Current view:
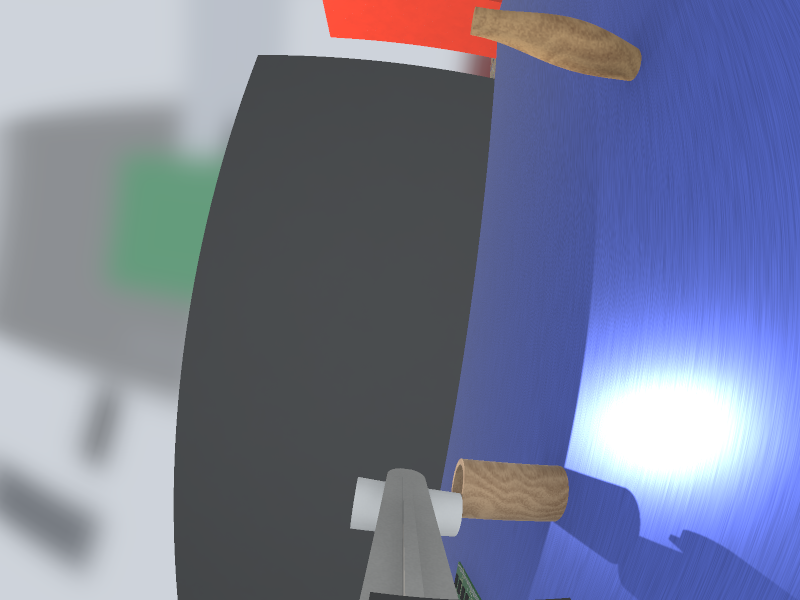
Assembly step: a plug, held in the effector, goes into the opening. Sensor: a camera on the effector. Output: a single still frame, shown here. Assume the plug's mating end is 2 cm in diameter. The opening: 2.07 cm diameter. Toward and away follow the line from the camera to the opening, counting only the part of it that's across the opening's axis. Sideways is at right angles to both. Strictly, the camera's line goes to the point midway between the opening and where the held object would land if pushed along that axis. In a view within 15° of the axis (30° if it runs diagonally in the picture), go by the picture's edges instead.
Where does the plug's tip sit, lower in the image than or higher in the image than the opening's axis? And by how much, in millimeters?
11 mm lower

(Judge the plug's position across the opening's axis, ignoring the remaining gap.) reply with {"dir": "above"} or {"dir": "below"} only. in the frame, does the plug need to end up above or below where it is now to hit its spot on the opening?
{"dir": "above"}

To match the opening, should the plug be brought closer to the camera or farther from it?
Farther

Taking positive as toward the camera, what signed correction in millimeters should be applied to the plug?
-10 mm

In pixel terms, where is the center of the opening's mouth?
(457, 487)

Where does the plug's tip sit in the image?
(456, 514)

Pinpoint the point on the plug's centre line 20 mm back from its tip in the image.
(407, 509)

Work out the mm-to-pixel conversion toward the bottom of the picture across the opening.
2.3

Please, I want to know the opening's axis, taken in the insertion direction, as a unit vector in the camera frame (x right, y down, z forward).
[0.99, 0.15, 0.00]

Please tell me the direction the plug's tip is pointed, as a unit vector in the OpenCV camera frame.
[0.99, 0.15, 0.01]

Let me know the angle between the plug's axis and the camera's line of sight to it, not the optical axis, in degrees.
77

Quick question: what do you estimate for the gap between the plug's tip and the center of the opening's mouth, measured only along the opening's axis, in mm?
1

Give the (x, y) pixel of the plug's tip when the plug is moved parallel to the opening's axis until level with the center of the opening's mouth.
(459, 514)
